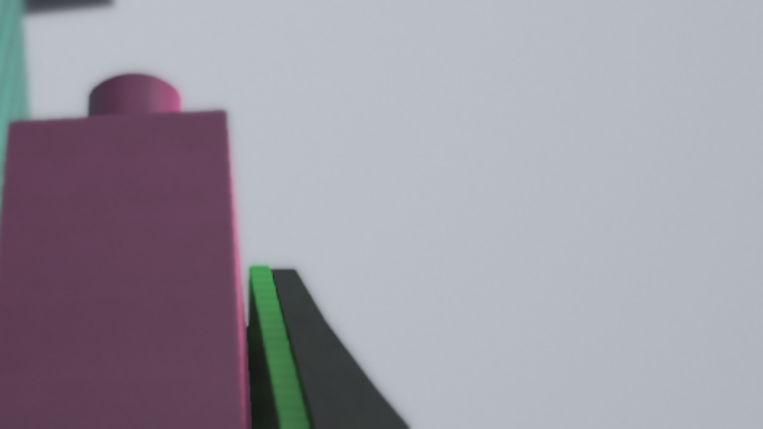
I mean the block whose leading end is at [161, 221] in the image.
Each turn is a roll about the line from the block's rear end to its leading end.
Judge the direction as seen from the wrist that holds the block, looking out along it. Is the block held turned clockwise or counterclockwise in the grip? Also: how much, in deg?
counterclockwise, 6°
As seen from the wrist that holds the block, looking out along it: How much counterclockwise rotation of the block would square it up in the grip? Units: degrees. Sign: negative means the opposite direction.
-6
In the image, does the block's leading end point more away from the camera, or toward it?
away
